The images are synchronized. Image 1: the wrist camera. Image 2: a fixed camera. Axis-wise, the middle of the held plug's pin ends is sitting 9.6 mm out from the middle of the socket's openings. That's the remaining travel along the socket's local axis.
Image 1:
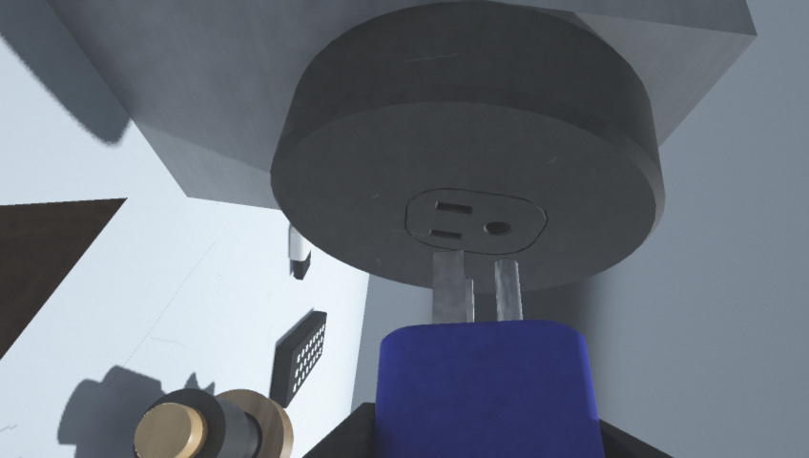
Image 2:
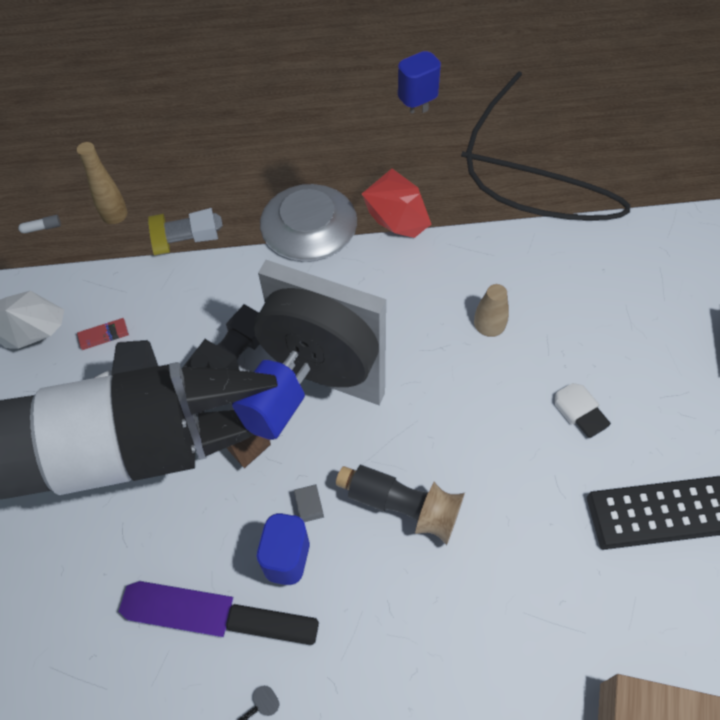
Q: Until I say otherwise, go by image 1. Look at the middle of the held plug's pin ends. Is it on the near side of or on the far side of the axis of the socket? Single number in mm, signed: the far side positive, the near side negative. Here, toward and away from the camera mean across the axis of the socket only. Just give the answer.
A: 0
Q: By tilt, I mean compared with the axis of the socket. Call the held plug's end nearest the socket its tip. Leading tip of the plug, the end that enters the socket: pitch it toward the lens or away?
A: Toward the lens
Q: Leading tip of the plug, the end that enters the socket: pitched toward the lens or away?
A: Away
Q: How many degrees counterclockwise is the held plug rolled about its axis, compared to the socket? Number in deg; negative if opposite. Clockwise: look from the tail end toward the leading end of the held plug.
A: 18
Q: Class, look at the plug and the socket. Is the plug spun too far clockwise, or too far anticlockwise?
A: anticlockwise
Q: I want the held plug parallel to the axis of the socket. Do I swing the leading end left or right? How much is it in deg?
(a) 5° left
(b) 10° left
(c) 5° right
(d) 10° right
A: c
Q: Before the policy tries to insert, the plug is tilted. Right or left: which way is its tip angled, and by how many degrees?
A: Left, 5 degrees
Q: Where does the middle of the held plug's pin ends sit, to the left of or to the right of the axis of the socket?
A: right
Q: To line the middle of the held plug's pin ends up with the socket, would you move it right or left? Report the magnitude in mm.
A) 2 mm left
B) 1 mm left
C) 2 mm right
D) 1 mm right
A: A
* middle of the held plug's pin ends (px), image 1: (477, 264)
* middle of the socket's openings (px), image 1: (472, 225)
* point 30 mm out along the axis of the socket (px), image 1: (463, 359)
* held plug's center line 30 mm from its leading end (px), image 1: (483, 411)
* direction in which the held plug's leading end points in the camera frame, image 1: [0.05, -0.84, 0.54]
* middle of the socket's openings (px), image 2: (304, 348)
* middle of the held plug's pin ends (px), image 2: (297, 358)
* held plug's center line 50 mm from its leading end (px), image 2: (258, 415)
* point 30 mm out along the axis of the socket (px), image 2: (285, 384)
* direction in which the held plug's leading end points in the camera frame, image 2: [0.47, -0.73, 0.50]
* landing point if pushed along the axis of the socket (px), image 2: (303, 347)
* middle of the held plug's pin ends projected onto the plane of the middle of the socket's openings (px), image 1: (480, 225)
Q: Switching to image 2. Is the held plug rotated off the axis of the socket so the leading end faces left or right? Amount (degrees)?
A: right, 6°
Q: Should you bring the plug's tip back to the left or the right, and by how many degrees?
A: The left, 6°
